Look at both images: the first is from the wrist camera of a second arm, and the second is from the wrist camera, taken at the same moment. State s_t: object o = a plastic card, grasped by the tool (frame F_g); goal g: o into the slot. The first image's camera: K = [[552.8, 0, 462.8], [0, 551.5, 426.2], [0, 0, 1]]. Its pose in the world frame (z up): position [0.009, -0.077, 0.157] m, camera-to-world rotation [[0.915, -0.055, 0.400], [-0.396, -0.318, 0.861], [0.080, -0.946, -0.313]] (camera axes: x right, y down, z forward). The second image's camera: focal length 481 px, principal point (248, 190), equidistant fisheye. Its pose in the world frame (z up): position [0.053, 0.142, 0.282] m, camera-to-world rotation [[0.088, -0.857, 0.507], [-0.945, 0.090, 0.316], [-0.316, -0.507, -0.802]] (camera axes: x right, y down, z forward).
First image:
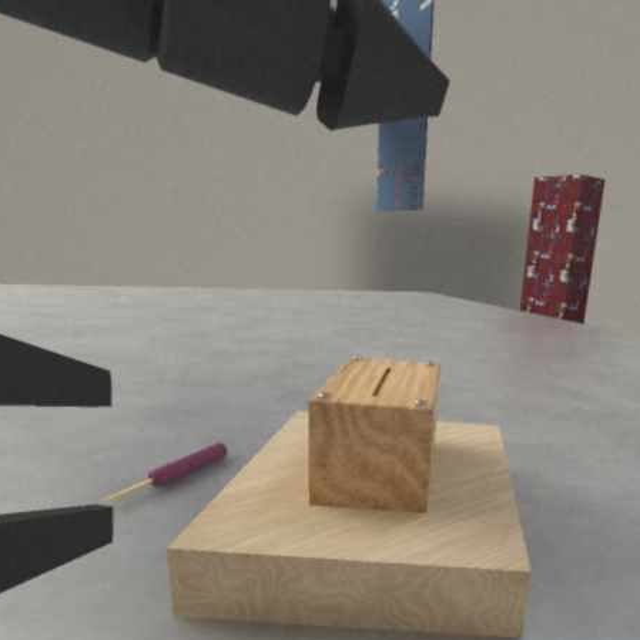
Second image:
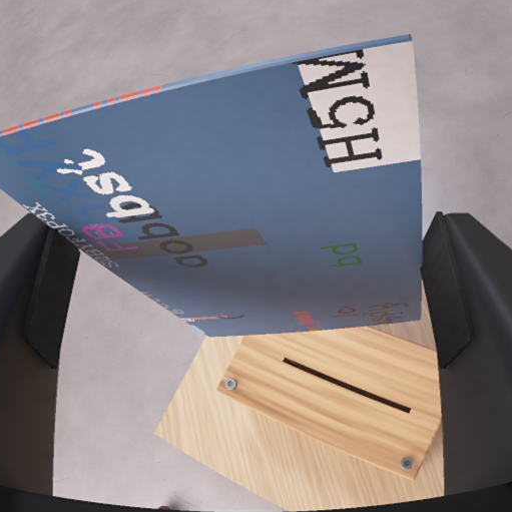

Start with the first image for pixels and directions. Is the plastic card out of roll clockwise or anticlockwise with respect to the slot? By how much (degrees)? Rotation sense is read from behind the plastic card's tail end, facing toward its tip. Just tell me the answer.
26° anticlockwise

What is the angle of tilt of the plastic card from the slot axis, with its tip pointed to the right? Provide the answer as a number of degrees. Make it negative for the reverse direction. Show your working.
Tip at (397, 210)
50 mm back along its center line: (402, 77)
If it were straight, that would be at (402, 77)
The difference has a component of 0.0 px to the left
At about 2.54 px/mm, that's 0.0 / 2.54 = 0.0 mm
Its tail end leans asin(0.0 / 50) = 0° that way
Answer: 0

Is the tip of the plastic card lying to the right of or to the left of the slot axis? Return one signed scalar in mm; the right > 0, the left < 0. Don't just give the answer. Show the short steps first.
Tip at (397, 210), slot at (382, 380)
Gap along the axis ≈ 75.1 mm
Pushed straight in, it lands at (390, 381)
Its miss has a component of 8.2 px to the right
Scale that way ≈ 2.15 px/mm
Offset = 8.2 / 2.15 = 3.8 mm
Answer: 3.8
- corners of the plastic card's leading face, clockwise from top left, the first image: (377, 211), (419, 209), (421, 210), (378, 211)
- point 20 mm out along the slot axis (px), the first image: (383, 338)
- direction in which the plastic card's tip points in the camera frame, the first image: [-0.08, 0.95, 0.31]
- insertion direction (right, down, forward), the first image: [-0.08, 0.95, 0.31]
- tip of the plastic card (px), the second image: (311, 329)
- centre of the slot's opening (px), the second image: (344, 385)
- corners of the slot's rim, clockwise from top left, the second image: (285, 356), (411, 408), (408, 413), (282, 361)
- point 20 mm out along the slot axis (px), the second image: (337, 377)
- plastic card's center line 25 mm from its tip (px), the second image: (285, 298)
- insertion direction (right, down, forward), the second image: [0.32, 0.51, 0.80]
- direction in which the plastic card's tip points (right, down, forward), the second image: [0.32, 0.51, 0.80]
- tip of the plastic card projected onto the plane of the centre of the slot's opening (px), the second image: (349, 376)
